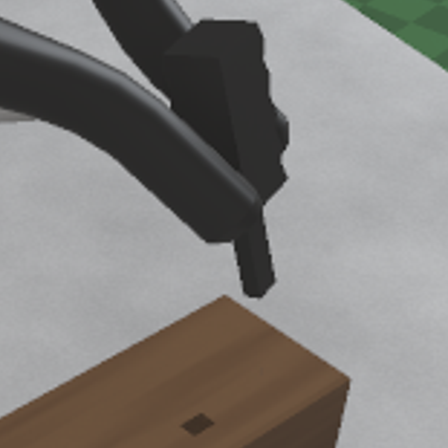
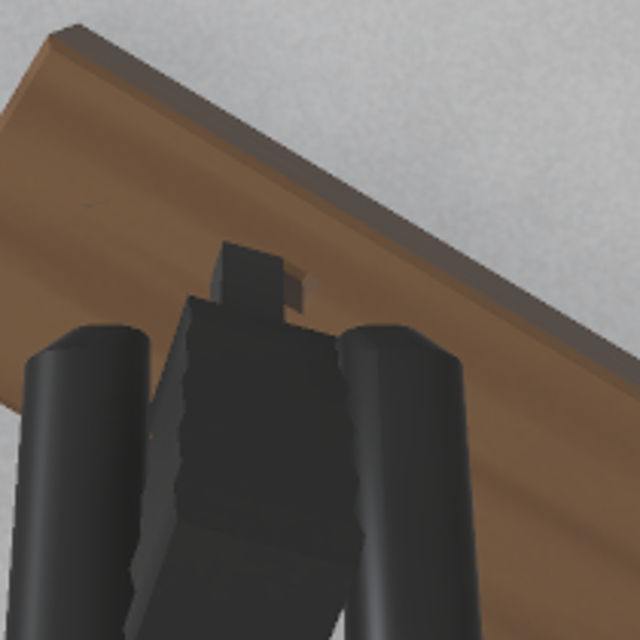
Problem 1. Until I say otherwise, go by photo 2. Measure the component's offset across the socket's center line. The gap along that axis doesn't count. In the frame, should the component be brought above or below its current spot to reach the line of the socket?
Below

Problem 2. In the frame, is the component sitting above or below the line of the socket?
Above

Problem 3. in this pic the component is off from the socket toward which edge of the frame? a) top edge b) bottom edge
a

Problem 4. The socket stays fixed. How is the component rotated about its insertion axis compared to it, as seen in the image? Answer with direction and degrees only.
counterclockwise 13 degrees

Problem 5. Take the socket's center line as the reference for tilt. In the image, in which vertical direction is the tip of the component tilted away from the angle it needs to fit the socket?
Up

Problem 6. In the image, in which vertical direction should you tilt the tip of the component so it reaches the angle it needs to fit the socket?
Down

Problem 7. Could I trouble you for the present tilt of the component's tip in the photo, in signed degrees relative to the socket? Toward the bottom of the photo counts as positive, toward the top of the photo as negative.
-17°

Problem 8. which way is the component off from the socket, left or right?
left

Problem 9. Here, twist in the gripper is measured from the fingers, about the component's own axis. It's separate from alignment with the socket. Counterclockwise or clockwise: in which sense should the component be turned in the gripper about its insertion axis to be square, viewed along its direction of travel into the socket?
Counterclockwise

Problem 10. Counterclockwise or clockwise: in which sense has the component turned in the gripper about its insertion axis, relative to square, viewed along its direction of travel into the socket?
Clockwise

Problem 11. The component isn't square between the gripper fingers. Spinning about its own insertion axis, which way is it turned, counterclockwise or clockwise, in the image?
clockwise
